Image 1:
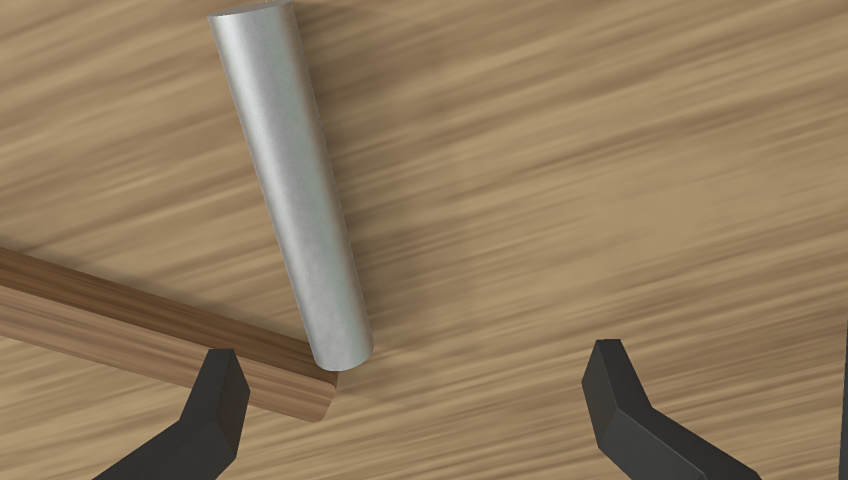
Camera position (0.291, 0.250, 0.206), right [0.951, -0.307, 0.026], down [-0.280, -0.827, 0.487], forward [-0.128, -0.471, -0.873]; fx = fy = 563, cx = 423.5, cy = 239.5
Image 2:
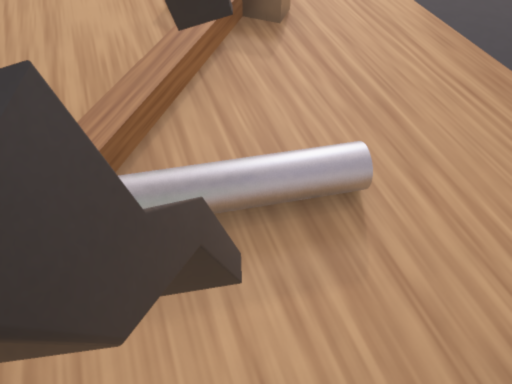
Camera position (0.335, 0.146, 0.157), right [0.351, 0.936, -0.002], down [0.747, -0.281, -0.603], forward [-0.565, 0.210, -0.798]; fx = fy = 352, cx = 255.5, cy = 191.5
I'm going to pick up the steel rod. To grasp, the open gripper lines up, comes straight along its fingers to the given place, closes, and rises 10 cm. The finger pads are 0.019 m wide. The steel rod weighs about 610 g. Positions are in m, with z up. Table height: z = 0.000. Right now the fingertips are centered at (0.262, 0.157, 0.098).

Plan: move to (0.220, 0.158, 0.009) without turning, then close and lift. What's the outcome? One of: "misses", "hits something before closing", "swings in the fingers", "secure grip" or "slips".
secure grip
